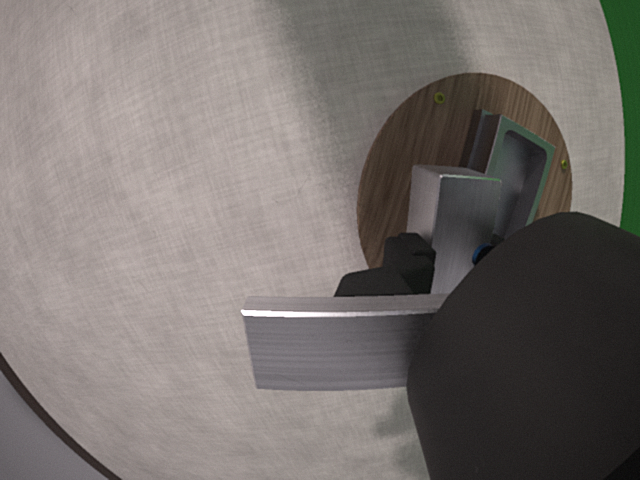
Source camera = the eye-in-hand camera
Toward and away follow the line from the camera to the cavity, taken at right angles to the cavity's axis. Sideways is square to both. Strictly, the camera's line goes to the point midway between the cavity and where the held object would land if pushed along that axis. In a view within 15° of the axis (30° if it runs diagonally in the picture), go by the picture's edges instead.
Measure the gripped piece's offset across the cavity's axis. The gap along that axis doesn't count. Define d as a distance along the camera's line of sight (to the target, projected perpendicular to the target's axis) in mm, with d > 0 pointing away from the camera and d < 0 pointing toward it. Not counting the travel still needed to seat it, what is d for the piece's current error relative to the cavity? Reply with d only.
-29.3
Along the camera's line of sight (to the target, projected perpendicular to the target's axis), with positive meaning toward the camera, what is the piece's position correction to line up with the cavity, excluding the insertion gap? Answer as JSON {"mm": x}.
{"mm": -29.3}
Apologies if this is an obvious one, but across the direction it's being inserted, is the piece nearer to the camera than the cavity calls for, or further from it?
nearer
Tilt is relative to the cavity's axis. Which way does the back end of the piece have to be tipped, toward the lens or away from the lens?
Toward the lens
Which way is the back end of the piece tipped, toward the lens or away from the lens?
Away from the lens
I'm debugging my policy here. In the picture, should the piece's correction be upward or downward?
Upward
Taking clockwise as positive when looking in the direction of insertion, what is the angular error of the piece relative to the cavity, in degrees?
-14°
